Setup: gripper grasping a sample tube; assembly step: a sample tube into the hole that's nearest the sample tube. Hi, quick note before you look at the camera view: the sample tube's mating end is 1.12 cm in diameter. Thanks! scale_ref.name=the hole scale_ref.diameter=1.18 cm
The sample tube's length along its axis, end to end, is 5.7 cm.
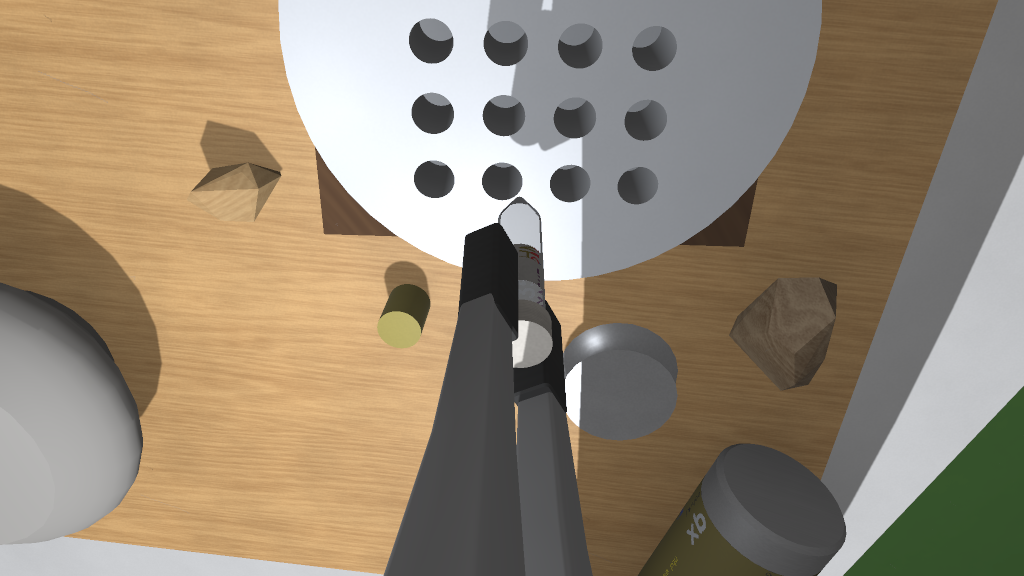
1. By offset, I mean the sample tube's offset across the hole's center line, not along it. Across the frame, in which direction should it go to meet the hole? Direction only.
left

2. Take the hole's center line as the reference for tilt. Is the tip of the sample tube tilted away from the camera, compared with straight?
No

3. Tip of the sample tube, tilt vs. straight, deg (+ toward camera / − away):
7°

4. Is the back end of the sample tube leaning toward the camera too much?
No

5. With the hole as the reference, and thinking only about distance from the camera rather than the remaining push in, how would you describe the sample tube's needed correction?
Further from the camera

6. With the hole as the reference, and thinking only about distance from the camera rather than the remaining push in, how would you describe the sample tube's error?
Closer to the camera than the target

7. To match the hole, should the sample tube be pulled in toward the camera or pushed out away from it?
Pushed out
